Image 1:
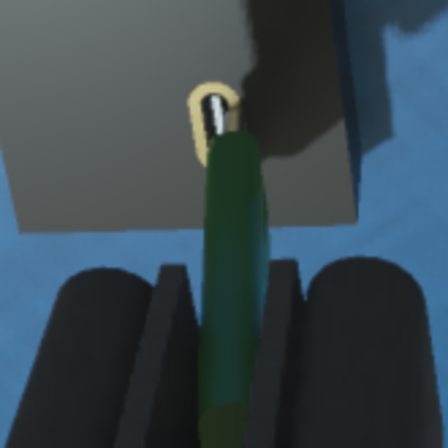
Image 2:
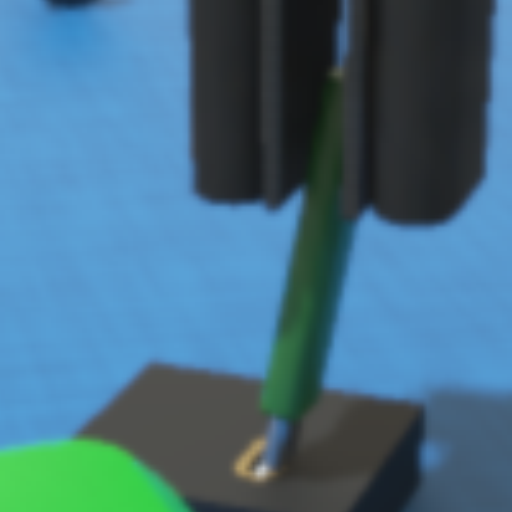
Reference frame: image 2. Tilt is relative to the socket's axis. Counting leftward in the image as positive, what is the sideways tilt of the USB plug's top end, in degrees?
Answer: -11°
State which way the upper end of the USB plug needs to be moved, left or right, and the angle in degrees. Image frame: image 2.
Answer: Left, 11 degrees
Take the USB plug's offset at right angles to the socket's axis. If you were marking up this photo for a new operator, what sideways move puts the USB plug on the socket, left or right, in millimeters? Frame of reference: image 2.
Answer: Left, 1.3 mm
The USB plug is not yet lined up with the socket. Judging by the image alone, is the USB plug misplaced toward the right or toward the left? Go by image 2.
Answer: Toward the right
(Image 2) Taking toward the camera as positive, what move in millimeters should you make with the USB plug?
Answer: -2.2 mm
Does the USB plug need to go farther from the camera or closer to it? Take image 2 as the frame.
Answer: Farther from the camera, by 2.2 mm.
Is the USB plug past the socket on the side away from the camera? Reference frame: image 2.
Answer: No
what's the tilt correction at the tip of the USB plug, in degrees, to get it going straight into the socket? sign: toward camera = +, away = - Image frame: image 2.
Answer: -5°
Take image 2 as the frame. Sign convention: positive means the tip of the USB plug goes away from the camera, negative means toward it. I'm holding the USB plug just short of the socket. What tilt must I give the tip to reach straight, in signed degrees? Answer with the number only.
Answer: 5
